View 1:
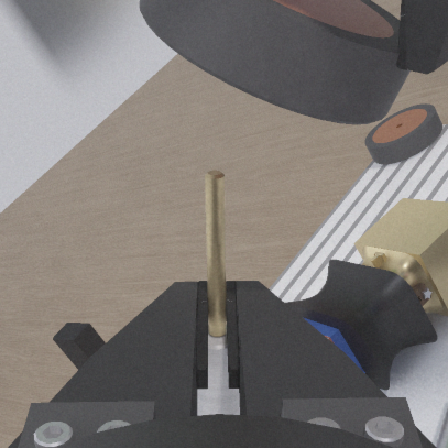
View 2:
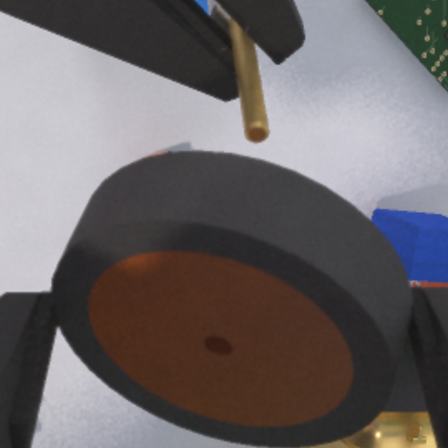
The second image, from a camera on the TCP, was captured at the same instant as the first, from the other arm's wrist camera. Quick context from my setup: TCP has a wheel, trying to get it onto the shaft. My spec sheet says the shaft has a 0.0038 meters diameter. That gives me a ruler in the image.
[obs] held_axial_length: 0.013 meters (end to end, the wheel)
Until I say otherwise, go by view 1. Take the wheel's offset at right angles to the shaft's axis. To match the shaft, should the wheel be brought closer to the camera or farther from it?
Closer

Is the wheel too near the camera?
No

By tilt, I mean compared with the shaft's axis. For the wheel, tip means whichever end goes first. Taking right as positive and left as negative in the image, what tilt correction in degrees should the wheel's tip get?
23°

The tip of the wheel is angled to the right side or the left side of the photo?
It is angled to the left side.

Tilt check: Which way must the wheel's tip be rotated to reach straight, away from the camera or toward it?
The tip must be rotated 5° toward the camera.

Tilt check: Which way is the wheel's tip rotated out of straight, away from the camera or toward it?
The tip is rotated 5° away from the camera.
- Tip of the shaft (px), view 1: (214, 172)
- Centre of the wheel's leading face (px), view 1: (265, 57)
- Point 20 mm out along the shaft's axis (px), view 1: (212, 63)
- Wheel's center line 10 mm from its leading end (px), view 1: (288, 4)
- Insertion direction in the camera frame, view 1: [0.02, 0.86, 0.52]
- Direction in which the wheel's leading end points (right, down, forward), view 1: [-0.37, 0.75, 0.55]
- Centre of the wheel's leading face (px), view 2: (244, 274)
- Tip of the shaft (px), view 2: (257, 134)
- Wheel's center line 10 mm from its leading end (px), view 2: (224, 327)
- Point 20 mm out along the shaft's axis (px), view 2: (269, 214)
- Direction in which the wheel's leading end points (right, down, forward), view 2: [0.28, -0.78, 0.57]
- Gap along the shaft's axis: 19.4 mm
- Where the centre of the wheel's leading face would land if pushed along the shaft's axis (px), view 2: (235, 195)
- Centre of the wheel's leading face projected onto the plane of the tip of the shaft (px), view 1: (263, 161)
